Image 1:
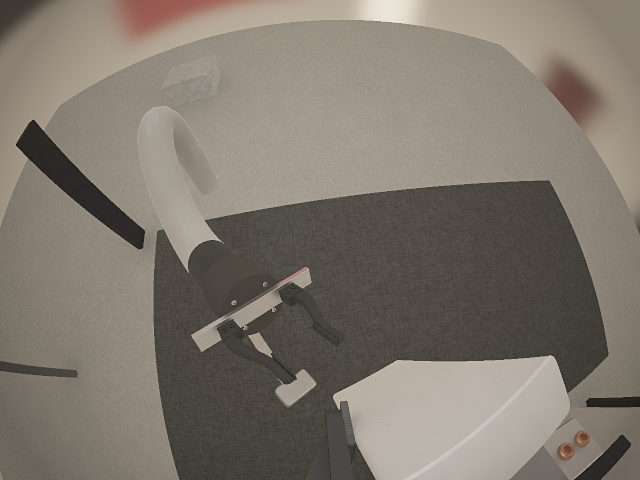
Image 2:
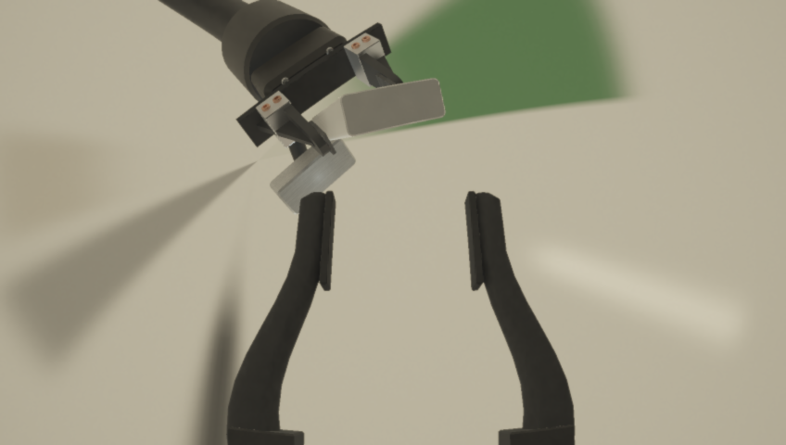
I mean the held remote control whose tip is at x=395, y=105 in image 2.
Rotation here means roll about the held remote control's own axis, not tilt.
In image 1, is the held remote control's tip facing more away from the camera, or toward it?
away

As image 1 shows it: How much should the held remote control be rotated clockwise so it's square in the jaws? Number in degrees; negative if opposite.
+23

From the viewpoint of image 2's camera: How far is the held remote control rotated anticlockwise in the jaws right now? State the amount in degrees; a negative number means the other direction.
-23
